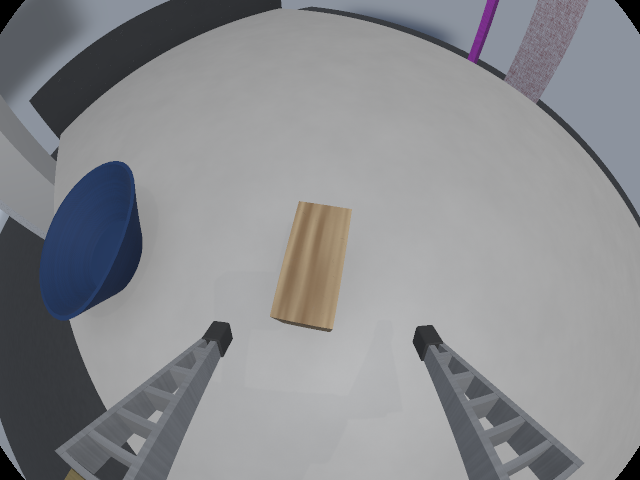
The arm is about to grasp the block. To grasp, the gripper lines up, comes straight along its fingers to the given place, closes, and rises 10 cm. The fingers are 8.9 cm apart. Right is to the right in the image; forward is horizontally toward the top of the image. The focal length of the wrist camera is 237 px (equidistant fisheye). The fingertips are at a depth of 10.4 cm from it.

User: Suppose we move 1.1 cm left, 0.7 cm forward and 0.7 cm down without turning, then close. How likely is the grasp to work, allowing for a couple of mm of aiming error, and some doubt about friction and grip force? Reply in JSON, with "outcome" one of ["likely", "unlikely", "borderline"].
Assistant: {"outcome": "borderline"}

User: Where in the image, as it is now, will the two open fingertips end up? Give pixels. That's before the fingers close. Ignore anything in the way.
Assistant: (218, 317) and (389, 324)

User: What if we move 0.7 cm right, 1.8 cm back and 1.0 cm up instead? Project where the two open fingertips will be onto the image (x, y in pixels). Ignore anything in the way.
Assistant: (237, 370) and (437, 369)

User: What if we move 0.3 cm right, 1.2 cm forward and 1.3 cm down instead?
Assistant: (246, 311) and (408, 314)

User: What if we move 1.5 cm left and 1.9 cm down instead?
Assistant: (220, 330) and (376, 337)

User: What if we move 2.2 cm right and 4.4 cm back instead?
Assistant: (274, 421) and (453, 409)
